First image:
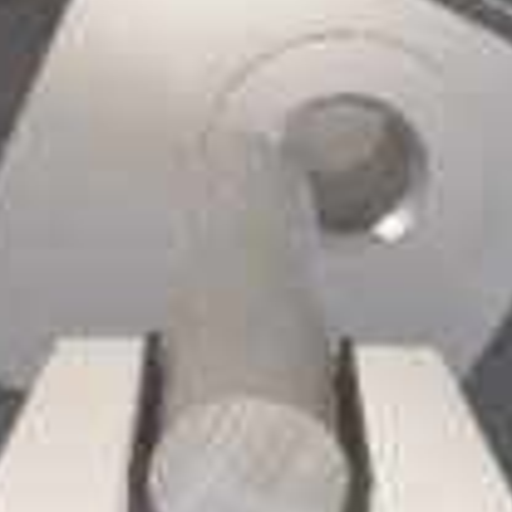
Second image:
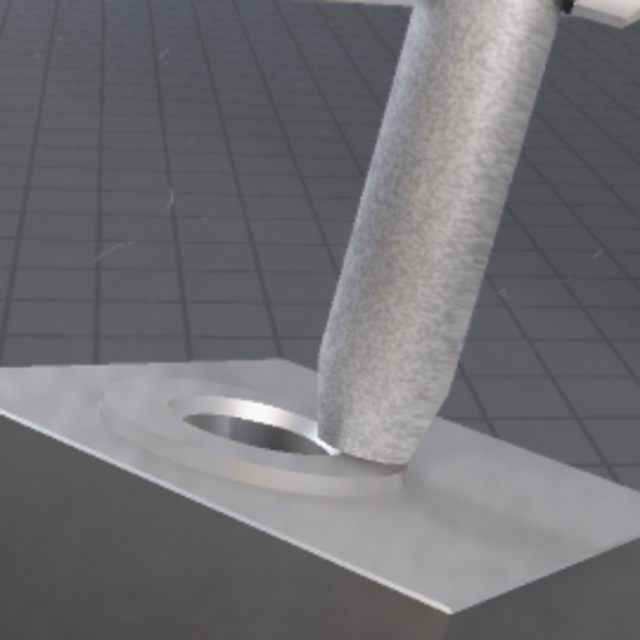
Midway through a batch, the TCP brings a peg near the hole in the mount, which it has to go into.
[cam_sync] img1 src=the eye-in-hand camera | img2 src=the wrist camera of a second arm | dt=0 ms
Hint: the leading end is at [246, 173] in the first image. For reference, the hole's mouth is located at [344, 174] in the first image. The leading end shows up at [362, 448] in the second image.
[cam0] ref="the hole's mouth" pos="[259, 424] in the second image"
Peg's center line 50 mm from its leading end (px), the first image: [248, 401]
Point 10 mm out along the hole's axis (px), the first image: [354, 203]
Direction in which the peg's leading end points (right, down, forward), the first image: [0.05, -0.59, 0.80]
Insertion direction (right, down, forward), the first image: [0.03, -0.56, 0.83]
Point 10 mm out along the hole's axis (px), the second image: [281, 331]
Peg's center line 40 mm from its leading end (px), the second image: [473, 60]
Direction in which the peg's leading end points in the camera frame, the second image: [-0.28, 0.94, 0.20]
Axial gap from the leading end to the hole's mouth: 0.4 mm
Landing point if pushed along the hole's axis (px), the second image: [361, 452]
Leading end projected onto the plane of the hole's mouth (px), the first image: [246, 172]

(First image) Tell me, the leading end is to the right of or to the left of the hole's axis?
Left

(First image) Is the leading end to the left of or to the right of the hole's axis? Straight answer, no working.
Left

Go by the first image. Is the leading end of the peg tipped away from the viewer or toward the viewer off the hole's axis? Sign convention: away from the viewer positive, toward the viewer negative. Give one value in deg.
-2

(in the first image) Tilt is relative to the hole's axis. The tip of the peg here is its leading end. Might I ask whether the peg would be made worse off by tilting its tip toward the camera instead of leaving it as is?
Yes

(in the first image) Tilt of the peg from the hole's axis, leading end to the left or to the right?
Right

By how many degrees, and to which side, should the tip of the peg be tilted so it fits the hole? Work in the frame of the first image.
2° to the left

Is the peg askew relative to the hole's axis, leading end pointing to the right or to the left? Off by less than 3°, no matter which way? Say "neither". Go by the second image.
neither

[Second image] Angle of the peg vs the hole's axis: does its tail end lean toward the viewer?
No

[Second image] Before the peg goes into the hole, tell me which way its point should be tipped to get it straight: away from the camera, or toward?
Away
